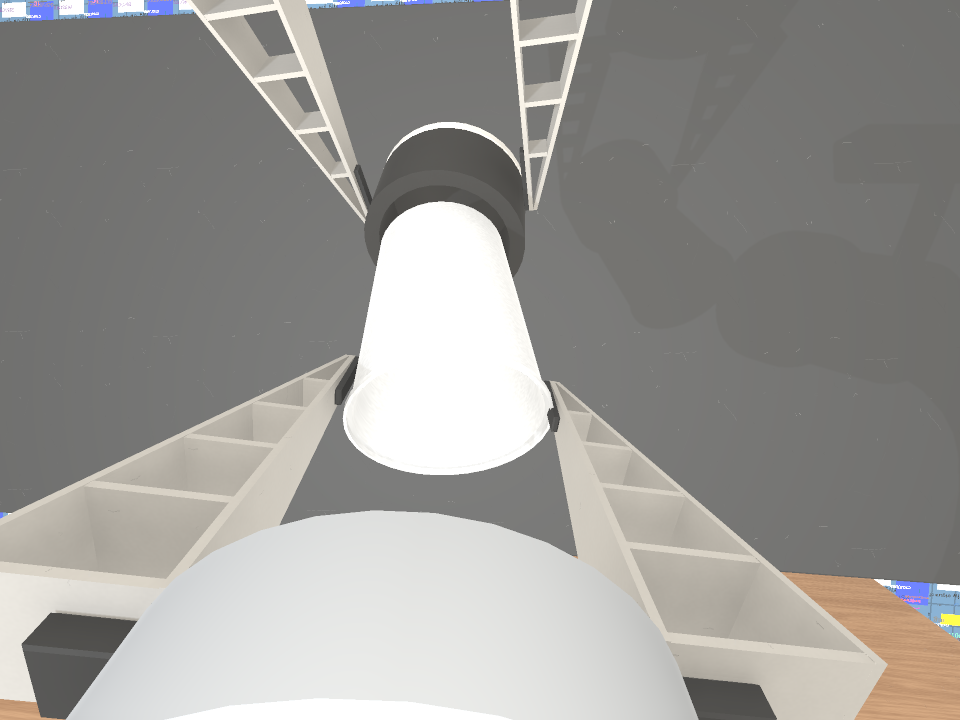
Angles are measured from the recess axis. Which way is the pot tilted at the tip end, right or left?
Left

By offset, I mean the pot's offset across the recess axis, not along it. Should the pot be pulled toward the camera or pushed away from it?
pulled
